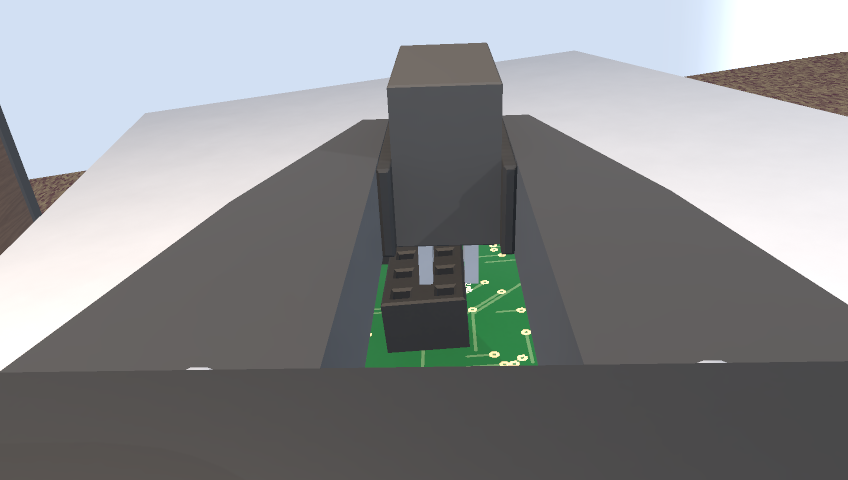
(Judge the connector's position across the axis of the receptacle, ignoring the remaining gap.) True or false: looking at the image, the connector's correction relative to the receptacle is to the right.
False
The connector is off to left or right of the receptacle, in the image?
Right
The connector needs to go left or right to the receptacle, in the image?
Left
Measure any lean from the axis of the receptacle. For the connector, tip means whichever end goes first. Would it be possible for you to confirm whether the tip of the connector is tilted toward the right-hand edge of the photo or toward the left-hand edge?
It is tilted toward the left-hand edge.
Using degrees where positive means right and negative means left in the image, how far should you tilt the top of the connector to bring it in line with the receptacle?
-4°
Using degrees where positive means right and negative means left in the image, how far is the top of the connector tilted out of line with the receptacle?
4°
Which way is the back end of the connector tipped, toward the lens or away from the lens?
Toward the lens
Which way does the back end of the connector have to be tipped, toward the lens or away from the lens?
Away from the lens
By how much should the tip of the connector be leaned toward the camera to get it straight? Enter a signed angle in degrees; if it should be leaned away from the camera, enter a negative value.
3°
